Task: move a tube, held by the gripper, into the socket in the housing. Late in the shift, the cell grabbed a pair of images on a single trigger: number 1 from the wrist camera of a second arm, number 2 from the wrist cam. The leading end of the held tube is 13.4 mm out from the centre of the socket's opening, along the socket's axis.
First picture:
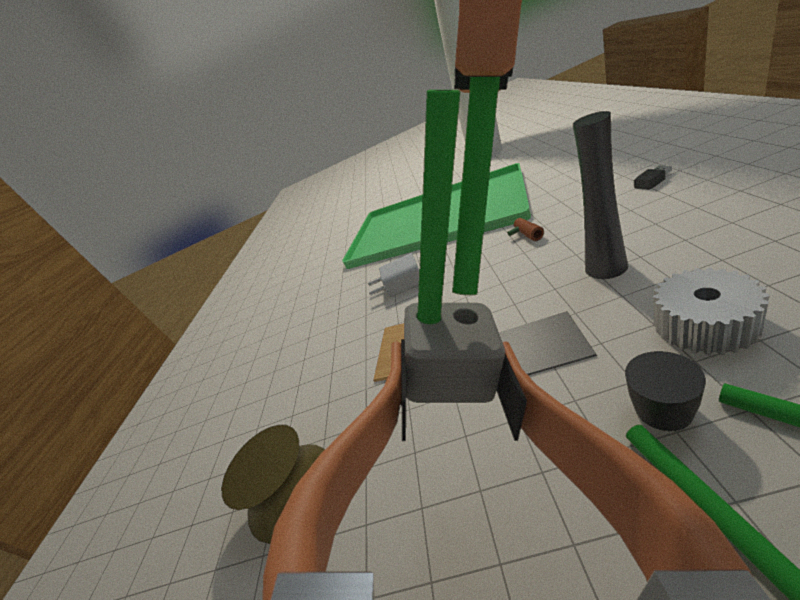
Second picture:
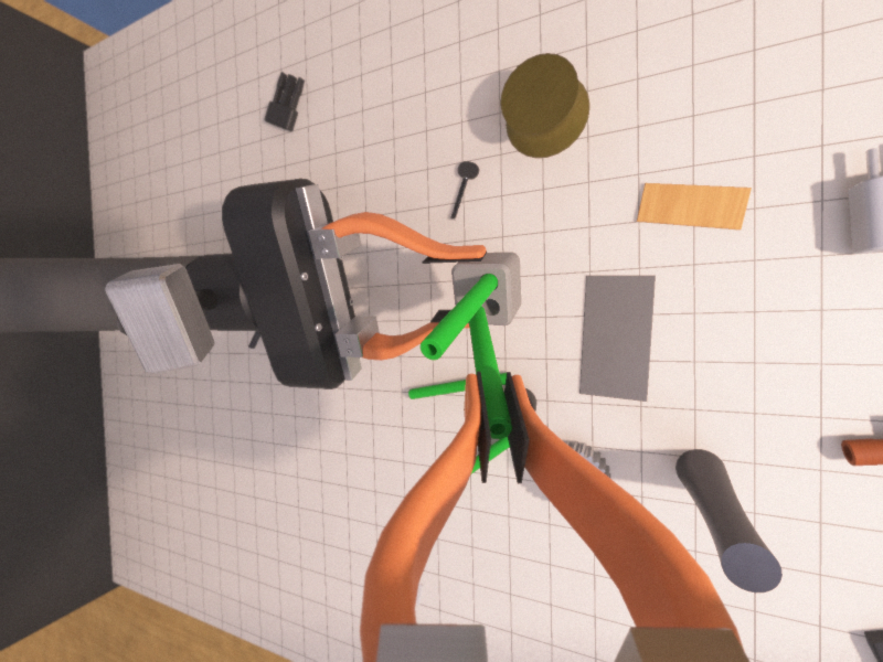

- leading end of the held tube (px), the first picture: [464, 293]
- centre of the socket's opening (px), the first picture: [465, 316]
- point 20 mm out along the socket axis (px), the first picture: [471, 272]
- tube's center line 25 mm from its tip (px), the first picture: [471, 223]
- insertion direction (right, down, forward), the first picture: [-0.01, 0.83, 0.56]
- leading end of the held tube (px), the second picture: [476, 312]
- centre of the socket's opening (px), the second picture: [490, 307]
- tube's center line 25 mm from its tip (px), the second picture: [480, 335]
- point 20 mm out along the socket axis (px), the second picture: [479, 322]
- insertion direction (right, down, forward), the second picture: [0.38, -0.43, 0.82]
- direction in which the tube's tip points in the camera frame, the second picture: [0.00, -0.47, 0.88]
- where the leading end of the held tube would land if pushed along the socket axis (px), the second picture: [483, 303]
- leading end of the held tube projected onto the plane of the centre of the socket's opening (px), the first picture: [460, 321]
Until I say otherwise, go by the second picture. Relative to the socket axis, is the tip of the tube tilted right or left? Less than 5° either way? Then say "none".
left
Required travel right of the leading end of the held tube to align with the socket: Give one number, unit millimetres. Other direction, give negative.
4
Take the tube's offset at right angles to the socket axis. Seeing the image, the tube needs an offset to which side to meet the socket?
The right
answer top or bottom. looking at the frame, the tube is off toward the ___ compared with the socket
top
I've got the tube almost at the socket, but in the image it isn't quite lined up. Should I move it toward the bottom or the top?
bottom
